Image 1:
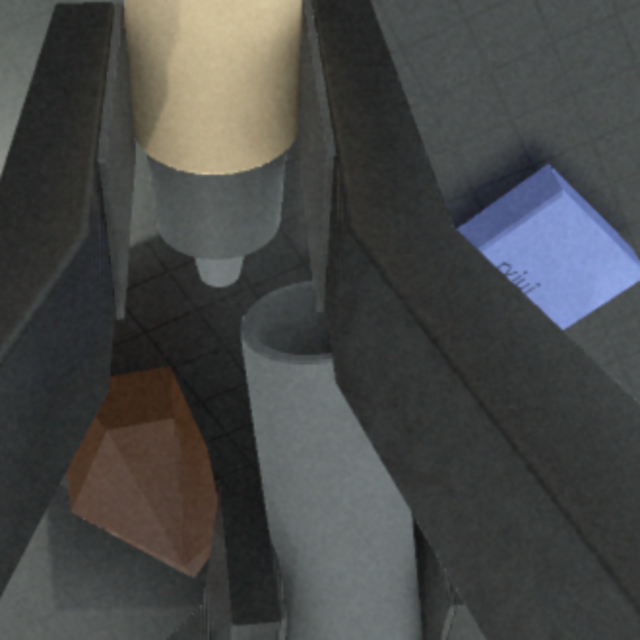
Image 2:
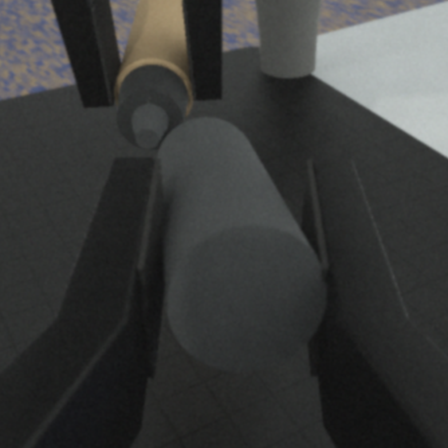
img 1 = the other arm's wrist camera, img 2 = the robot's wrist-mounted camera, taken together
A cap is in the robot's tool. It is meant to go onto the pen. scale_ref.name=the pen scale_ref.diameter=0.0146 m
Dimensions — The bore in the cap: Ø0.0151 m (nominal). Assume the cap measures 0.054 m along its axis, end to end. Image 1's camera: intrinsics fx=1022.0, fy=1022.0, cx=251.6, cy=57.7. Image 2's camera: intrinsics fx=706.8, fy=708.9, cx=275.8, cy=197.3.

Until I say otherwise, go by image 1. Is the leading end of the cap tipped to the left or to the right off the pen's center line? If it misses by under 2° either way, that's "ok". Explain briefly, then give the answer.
Leading end at (315, 317)
30 mm back along its center line: (340, 526)
If it were straight, that would be at (308, 485)
The difference has a component of 29.3 px to the right
At about 7.78 px/mm, that's 29.3 / 7.78 = 3.8 mm
Its rear end leans asin(3.8 / 30) = 7° that way, so its leading end points to the left
Answer: Left
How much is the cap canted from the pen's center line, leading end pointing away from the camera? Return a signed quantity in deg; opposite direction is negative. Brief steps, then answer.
Leading end at (315, 317)
30 mm back along its center line: (340, 526)
If it were straight, that would be at (308, 485)
The difference has a component of 45.6 px nearer to the camera
At about 6.85 px/mm, that's 45.6 / 6.85 = 6.7 mm
Its rear end leans asin(6.7 / 30) = 13° that way, so its leading end points further from the camera
Answer: +13
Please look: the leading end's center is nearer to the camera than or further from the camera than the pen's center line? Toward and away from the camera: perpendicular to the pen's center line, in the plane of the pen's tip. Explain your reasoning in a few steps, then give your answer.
Image 1: leading end at (315, 317), pen at (219, 273)
Image 2: leading end at (205, 165), pen at (147, 138)
Let g be the gap along the axis, d the offset away from image 1's camera, and s the offset to the right in image 1
s ≈ 11.0 mm
In image 1 it looks 5.5 mm out along the axis: 0.74 g - 0.67 d + 0.04 s = 5.5
In image 2 it looks 2.9 mm out along the axis: 0.47 g + 0.83 d - 0.29 s = 2.9
Solving: g = 8.9 mm, d = 2.3 mm
Answer: Further
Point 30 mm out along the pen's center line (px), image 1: (224, 454)
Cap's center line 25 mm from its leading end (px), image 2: (220, 211)
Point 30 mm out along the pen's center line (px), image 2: (132, 229)
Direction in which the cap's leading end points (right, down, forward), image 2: [-0.18, -0.32, 0.93]
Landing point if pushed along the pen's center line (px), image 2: (206, 142)
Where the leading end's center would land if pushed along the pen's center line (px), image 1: (317, 260)
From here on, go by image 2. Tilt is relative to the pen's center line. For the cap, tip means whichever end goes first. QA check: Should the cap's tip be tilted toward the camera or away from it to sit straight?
The tip should be tilted 14° toward the camera.
